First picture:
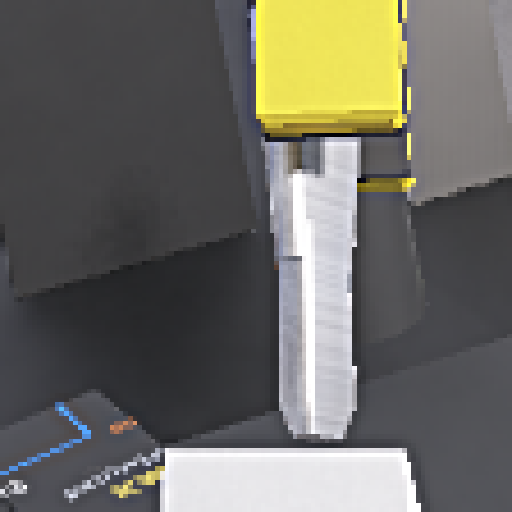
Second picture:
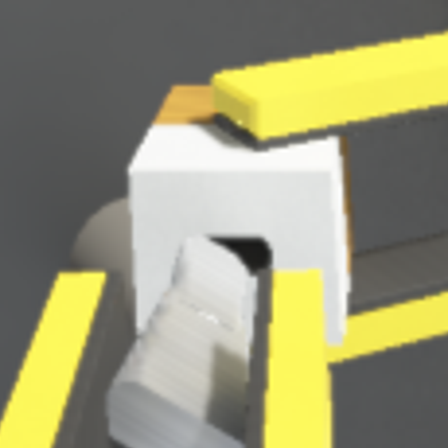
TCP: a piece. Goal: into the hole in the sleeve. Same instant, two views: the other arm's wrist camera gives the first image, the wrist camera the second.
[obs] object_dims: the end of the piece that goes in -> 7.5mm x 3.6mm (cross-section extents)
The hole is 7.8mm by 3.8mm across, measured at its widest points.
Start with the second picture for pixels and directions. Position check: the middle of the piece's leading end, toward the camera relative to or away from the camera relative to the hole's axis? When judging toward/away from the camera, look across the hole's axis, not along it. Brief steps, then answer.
The second picture: leading end at (213, 255), hole at (234, 255)
The first picture: leading end at (317, 438), hole at (298, 478)
Let g be the gap along the axis, d the offset away from the second picture's camera, and s the offset to the right in the second picture
s ≈ -2.2 mm
In the second picture it looks 0.7 mm out along the axis: 0.39 g + 0.92 d + 0.01 s = 0.7
In the first picture it looks 3.1 mm out along the axis: 0.99 g - 0.08 d + 0.15 s = 3.1
Solving: g = 3.4 mm, d = -0.7 mm
Final answer: Toward
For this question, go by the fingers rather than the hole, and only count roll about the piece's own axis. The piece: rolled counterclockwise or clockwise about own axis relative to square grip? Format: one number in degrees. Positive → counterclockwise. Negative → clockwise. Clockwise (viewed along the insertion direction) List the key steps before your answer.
Across its leading end, its midline runs from (192, 243) to (233, 267)
Square in the fingers, that would run from (189, 255) to (236, 254)
So it's rolled about 31° clockwise
Final answer: -31
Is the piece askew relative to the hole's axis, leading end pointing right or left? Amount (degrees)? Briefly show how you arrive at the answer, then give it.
Leading end at (213, 255)
30 mm back along its center line: (189, 406)
If it were straight, that would be at (167, 397)
The difference has a component of 24.0 px right
At about 11.85 px/mm, that's 24.0 / 11.85 = 2.0 mm
Its tail end leans asin(2.0 / 30) = 4° that way, so its leading end points left
Final answer: Left, 4°
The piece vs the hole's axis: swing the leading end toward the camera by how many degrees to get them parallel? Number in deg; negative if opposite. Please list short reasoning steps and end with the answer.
Leading end at (213, 255)
30 mm back along its center line: (189, 406)
If it were straight, that would be at (167, 397)
The difference has a component of 0.5 px away from the camera
At about 11.77 px/mm, that's 0.5 / 11.77 = 0.0 mm
Its tail end leans asin(0.0 / 30) = 0° that way
Final answer: 0
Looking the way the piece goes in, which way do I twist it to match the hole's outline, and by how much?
Counterclockwise, 31°
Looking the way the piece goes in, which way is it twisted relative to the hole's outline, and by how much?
Clockwise, 31°
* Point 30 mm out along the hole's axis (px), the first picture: (303, 121)
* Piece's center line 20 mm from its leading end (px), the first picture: (312, 196)
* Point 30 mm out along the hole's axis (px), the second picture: (194, 394)
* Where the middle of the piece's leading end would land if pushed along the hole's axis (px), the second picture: (217, 242)
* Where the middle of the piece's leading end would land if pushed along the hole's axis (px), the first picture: (317, 482)
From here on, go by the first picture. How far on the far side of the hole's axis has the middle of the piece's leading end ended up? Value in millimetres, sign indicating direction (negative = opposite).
1.6
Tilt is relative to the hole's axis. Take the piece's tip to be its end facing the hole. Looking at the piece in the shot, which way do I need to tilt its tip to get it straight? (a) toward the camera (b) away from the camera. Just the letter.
a
